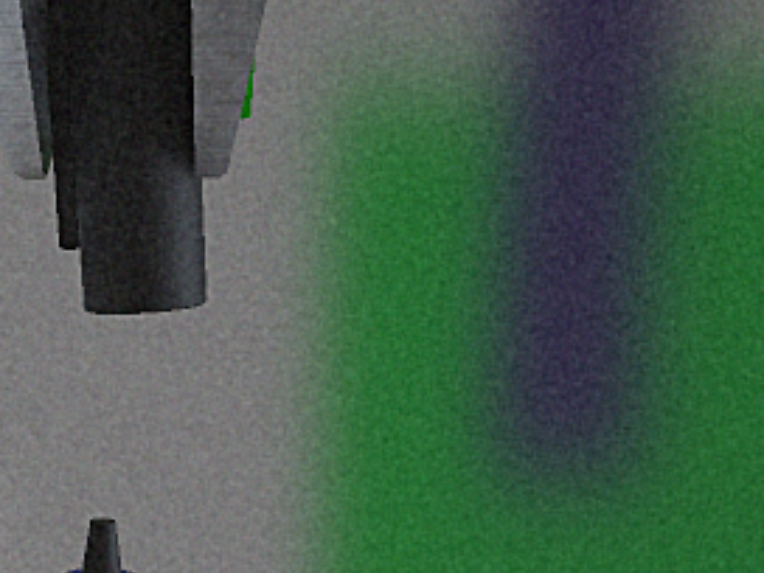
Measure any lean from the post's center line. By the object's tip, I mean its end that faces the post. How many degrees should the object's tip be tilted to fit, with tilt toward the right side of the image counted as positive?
-5°

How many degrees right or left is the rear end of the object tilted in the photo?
5° left.

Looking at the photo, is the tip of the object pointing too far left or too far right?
It's pointing too far right.

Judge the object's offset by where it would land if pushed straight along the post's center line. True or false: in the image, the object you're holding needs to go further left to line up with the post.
True

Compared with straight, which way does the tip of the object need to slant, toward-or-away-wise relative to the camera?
Toward the camera

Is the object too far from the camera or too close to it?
Too close to the camera, by 3.6 mm.

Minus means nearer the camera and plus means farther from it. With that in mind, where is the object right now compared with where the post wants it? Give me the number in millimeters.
-3.6 mm

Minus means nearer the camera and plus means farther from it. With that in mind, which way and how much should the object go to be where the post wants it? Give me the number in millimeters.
+3.6 mm
